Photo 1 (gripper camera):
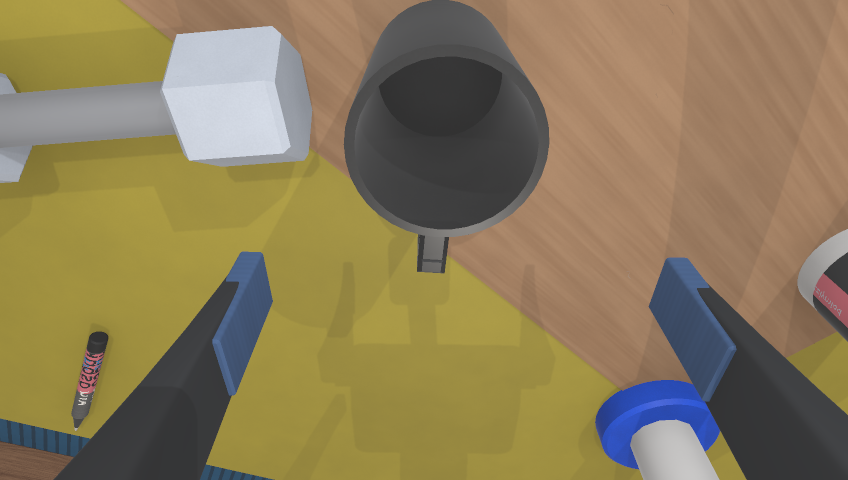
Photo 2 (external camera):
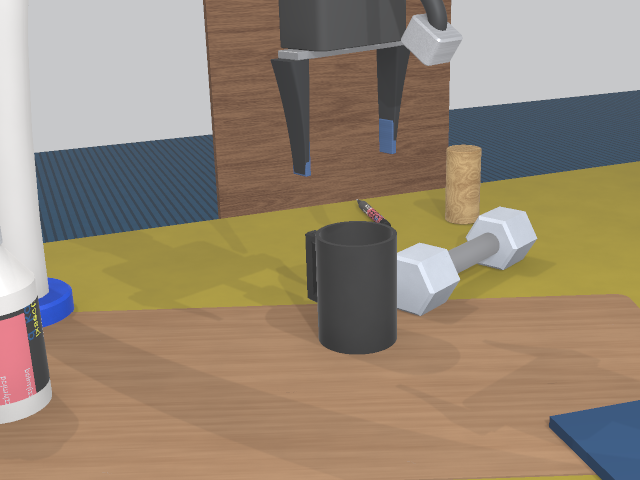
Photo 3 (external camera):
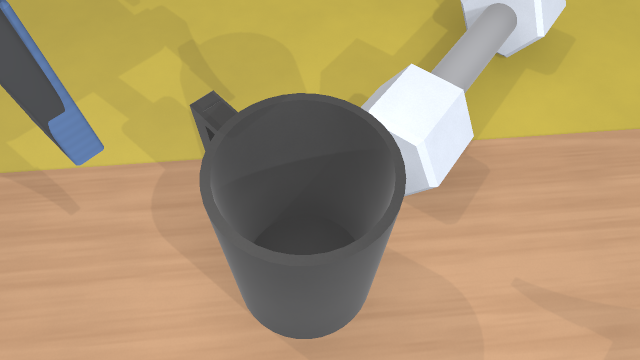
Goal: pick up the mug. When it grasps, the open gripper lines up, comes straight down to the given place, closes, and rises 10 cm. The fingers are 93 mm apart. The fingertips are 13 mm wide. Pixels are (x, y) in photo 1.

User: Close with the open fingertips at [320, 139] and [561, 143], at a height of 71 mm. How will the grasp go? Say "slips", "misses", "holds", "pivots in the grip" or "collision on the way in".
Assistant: holds
